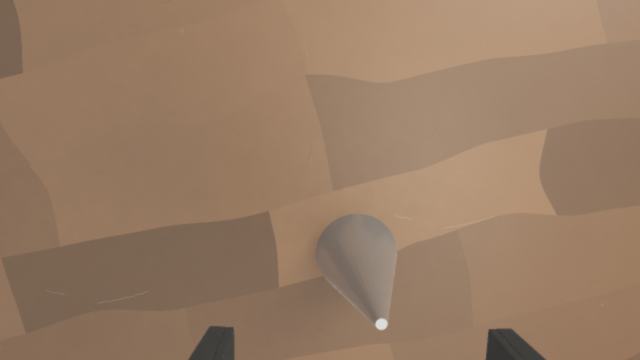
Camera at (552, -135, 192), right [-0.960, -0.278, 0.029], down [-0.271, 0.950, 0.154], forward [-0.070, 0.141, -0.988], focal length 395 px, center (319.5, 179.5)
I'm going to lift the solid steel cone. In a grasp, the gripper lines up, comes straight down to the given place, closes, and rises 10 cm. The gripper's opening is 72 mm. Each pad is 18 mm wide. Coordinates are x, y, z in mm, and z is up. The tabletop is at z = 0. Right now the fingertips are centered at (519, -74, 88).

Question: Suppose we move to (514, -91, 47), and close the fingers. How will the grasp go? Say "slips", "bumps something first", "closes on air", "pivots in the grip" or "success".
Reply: slips

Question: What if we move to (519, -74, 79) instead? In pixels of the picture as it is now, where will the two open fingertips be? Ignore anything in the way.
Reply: (240, 338) and (471, 340)

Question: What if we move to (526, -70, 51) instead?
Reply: (232, 303) and (421, 304)

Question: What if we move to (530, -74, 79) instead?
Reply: (206, 330) and (440, 331)
